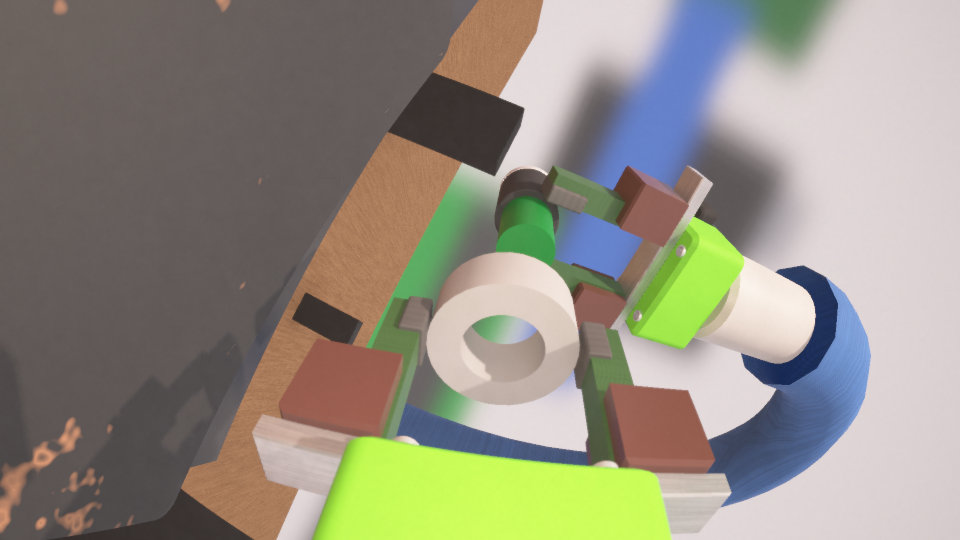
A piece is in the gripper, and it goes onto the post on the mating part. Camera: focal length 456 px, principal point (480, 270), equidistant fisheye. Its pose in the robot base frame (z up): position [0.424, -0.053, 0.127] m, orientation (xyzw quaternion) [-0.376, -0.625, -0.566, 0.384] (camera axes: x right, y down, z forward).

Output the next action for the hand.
Shift the piece 0.51 cm right and 1.12 cm closer to the camera. Then guide it straight on.
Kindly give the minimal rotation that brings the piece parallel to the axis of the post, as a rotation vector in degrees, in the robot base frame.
[1, 1, 1]
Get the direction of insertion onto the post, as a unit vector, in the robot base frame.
[-0.52, 0.84, -0.16]
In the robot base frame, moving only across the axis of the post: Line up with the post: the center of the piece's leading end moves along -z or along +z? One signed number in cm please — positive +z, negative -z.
0.13
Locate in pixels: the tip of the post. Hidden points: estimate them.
(525, 251)
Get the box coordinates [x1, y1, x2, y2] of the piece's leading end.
[437, 251, 573, 366]
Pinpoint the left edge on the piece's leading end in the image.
(437, 309)
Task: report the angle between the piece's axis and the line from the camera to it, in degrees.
33.2
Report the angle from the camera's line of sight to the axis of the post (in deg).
26.3
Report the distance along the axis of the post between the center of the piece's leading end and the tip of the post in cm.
2.10 cm
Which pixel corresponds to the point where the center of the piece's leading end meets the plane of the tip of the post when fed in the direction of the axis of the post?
(508, 279)
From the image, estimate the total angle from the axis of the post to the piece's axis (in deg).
1.6
